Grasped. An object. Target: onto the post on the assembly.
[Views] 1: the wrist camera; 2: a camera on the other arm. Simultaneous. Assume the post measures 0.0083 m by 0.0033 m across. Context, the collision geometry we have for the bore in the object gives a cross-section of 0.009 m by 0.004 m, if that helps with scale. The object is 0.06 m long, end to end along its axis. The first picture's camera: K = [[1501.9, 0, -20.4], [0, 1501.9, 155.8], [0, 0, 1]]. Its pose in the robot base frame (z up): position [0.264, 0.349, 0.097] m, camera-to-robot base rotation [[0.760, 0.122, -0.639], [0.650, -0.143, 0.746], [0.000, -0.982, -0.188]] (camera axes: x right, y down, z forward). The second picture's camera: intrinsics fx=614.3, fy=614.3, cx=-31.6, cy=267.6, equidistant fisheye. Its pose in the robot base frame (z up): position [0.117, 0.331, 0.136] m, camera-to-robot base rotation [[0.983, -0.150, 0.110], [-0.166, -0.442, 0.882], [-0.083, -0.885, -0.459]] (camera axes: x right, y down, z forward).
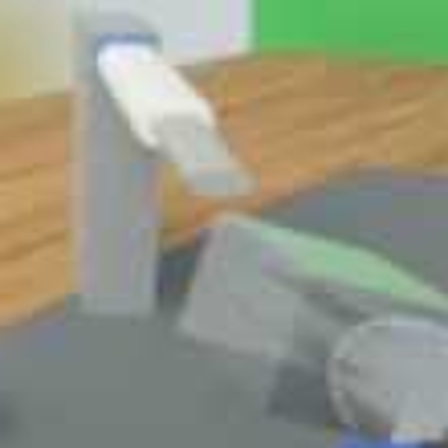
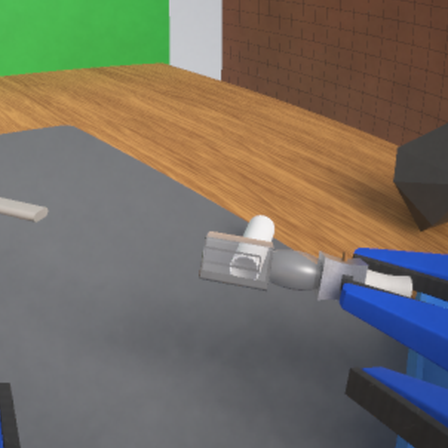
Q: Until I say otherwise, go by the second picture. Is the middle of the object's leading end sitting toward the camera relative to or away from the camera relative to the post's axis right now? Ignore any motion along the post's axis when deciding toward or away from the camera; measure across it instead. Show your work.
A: The second picture: leading end at (203, 253), post at (41, 214)
The first picture: leading end at (277, 292), post at (220, 182)
Let g be the gap along the axis, d the offset away from the second picture's camera, and s the offset downward in the second picture
s ≈ 0.0 mm
In the second picture it looks 47.2 mm out along the axis: 0.85 g + 0.52 d = 47.2
In the first picture it looks 10.8 mm out along the axis: 0.26 g + 0.88 d + 0.41 s = 10.8
Solving: g = 58.6 mm, d = -5.0 mm
So: toward
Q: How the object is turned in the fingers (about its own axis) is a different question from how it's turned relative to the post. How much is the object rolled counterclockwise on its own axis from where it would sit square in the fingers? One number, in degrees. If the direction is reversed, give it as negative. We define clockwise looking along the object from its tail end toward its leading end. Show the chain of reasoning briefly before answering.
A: Across its leading end, its midline runs from (200, 274) to (207, 233)
Square in the fingers, that would run from (201, 272) to (206, 235)
So it's rolled about 18° clockwise
So: -18
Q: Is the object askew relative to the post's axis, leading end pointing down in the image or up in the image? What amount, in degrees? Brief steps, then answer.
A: Leading end at (203, 253)
50 mm back along its center line: (373, 285)
If it were straight, that would be at (375, 299)
The difference has a component of 13.7 px up in the image
At about 3.78 px/mm, that's 13.7 / 3.78 = 3.6 mm
Its tail end leans asin(3.6 / 50) = 4° that way, so its leading end points down in the image
So: down, 4°
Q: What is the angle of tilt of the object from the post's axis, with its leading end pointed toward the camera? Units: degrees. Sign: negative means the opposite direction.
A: 13
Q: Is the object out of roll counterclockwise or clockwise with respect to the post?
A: clockwise
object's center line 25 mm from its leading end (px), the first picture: (420, 396)
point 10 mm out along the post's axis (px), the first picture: (233, 199)
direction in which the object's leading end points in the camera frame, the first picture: [-0.23, -0.22, 0.95]
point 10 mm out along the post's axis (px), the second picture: (66, 220)
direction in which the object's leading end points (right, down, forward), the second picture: [-0.90, -0.17, 0.41]
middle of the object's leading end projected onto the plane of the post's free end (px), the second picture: (33, 213)
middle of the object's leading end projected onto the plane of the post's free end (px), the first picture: (188, 166)
